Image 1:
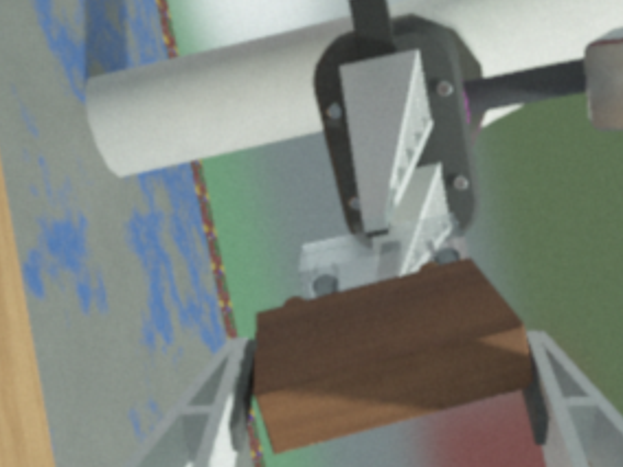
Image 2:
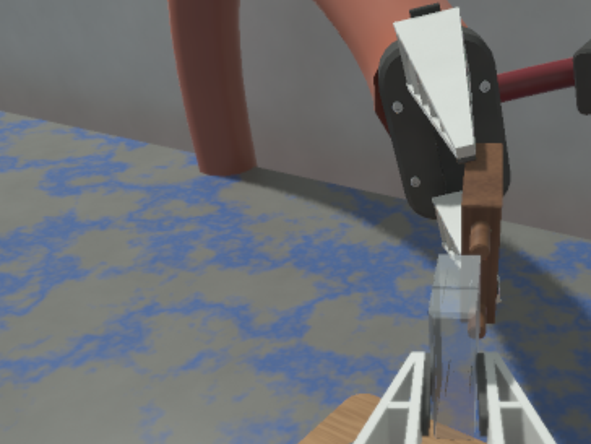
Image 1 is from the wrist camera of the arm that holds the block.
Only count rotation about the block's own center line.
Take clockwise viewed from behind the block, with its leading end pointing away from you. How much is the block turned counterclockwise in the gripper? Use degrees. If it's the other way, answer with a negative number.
11.4
